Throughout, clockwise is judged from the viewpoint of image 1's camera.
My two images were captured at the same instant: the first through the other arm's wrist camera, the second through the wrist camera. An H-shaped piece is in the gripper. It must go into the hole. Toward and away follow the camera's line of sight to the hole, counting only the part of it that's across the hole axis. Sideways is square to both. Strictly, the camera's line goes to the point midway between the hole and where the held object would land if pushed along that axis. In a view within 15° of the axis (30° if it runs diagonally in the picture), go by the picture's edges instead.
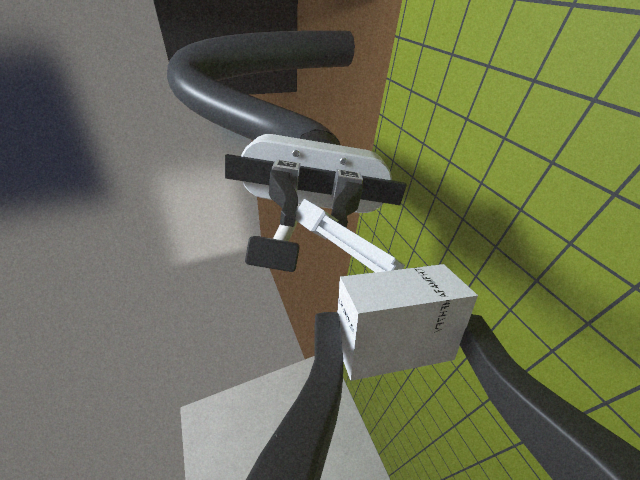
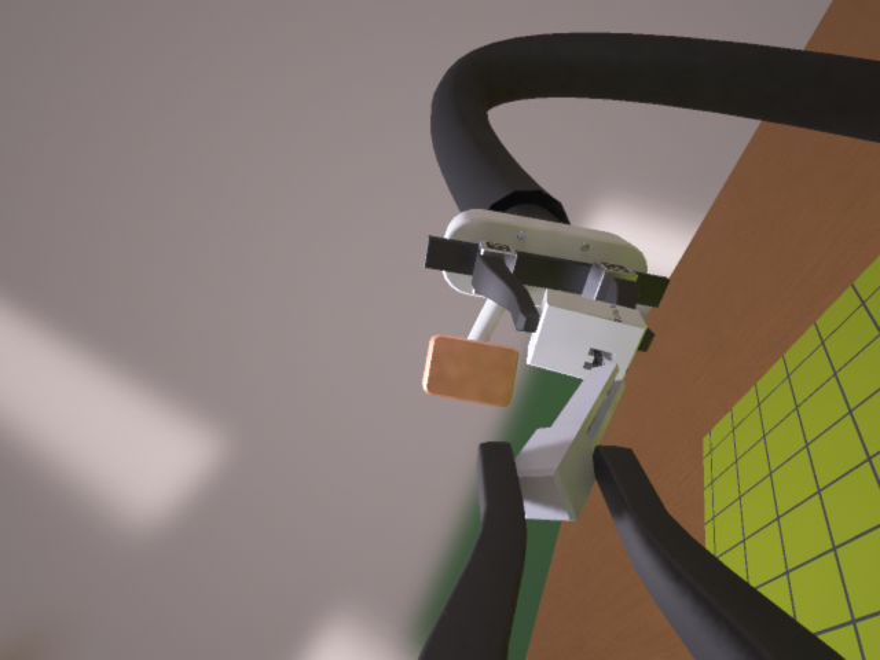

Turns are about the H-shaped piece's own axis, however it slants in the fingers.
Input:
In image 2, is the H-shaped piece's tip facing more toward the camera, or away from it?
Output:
Away

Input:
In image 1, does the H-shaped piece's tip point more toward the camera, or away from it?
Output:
Toward

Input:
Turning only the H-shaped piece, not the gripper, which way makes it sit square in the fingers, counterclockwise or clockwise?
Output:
Counterclockwise

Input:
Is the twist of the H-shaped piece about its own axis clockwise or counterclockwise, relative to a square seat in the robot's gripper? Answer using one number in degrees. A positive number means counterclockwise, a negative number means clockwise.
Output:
-29
